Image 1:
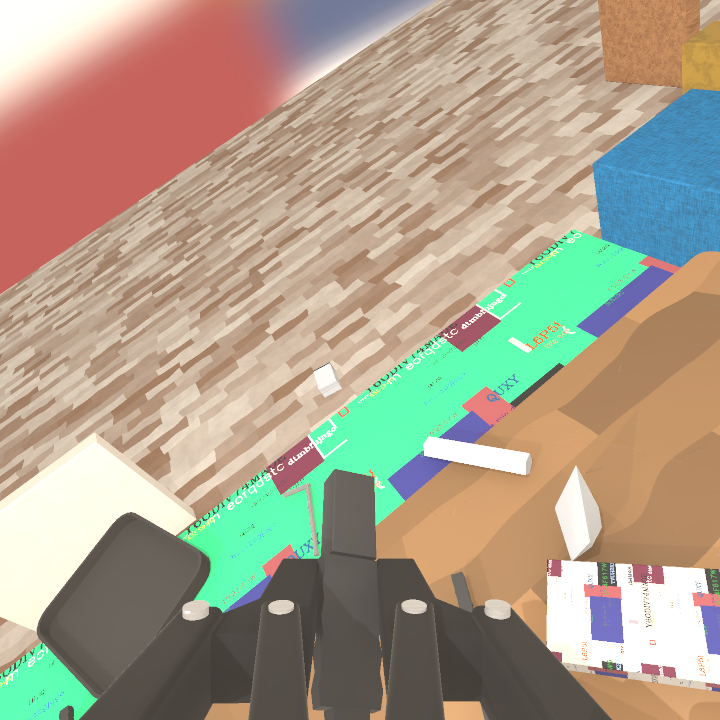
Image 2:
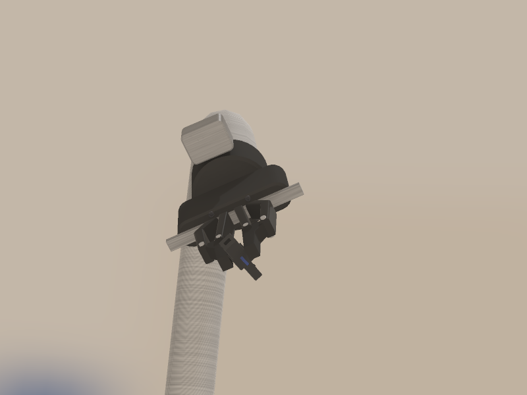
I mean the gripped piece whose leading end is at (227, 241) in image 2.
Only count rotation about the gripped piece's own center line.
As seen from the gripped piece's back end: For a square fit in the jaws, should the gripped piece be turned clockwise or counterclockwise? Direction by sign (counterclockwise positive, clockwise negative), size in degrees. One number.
+22
